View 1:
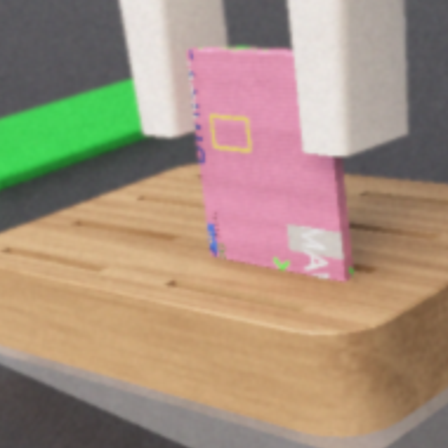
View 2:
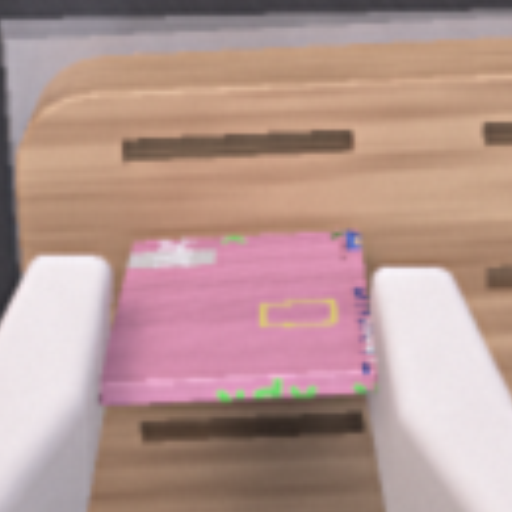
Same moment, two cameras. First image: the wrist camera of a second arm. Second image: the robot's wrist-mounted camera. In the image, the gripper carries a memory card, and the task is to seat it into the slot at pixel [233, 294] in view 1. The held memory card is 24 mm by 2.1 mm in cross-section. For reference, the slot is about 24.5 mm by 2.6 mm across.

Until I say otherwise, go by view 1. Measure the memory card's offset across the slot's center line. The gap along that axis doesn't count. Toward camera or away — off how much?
8 mm away from the camera.

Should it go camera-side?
Yes.

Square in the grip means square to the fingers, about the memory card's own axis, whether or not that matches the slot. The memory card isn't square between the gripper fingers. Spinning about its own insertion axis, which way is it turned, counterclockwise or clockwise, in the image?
counterclockwise

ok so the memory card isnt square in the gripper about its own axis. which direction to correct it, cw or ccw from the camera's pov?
cw

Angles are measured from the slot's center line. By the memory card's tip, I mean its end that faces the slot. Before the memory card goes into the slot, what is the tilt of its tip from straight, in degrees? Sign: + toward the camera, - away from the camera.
-2°

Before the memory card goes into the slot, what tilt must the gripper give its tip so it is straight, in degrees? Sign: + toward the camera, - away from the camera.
+2°

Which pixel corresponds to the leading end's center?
(279,266)

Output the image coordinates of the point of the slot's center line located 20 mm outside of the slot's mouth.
(216,154)

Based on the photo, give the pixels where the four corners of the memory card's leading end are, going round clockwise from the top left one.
(211,256), (219,252), (353,277), (345,283)

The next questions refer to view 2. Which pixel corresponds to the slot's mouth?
(237,145)

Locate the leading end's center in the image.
(246,244)

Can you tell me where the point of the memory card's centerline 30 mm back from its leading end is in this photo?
(238,378)

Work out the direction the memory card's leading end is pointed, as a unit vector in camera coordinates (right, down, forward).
[0.03, -0.16, 0.99]

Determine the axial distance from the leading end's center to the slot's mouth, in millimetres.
1 mm

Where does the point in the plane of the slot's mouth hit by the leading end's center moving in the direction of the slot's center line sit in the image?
(246,242)

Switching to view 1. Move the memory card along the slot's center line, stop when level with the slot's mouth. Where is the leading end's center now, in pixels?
(279,270)

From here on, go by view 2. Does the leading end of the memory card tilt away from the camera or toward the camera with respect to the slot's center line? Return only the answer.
away

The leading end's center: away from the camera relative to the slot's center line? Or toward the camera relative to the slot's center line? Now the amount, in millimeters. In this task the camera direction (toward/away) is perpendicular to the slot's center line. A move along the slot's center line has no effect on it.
away, 11 mm

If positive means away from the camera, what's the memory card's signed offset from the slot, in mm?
+11 mm
